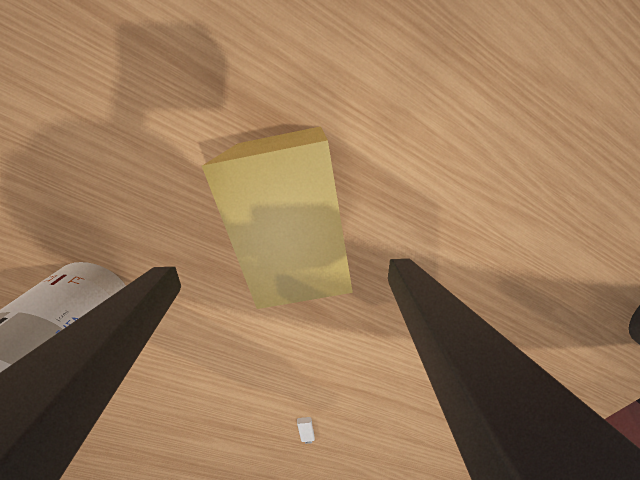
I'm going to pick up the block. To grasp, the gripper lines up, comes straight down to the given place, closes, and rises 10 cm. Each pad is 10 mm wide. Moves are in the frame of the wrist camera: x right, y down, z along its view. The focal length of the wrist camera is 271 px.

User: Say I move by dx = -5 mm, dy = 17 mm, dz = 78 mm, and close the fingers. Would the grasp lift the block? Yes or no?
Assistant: No

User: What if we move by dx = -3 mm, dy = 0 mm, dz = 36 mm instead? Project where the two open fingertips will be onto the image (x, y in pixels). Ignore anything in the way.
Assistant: (212, 266) and (364, 261)

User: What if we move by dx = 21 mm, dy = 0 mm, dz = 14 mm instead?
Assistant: (249, 271) and (431, 265)

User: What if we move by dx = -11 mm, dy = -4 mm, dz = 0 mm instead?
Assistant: (146, 265) and (357, 258)

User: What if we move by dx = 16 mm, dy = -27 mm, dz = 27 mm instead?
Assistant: (245, 207) and (408, 202)

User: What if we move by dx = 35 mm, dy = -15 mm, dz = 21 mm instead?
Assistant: (287, 235) and (458, 229)

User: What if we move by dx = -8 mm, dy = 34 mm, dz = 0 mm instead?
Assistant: (155, 374) and (365, 365)

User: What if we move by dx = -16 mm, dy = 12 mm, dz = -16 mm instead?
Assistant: (94, 325) and (348, 315)
